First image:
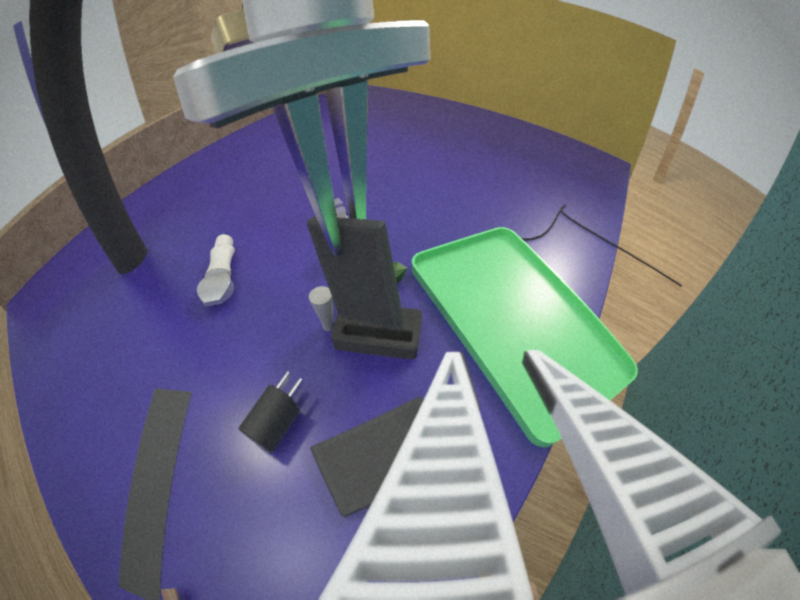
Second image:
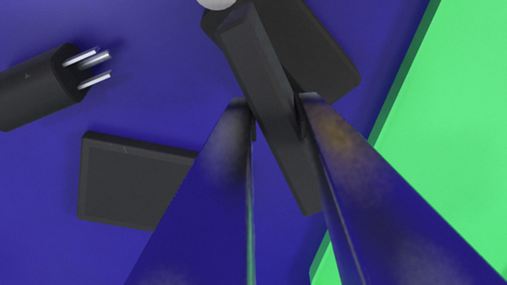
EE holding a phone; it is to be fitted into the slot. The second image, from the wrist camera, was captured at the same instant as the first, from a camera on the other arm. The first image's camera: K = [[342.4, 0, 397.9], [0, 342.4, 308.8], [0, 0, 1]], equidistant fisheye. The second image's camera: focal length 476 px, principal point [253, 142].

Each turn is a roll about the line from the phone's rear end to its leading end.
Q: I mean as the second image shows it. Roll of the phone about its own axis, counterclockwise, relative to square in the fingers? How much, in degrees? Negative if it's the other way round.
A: 21
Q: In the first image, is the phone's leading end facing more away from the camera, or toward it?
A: Away
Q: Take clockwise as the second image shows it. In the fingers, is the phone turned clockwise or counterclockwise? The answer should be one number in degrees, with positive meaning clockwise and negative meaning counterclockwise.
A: -21
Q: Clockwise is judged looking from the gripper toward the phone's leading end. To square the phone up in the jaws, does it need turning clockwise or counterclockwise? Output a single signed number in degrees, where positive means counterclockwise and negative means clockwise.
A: -21
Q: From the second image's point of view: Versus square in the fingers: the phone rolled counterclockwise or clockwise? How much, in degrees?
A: 21° counterclockwise
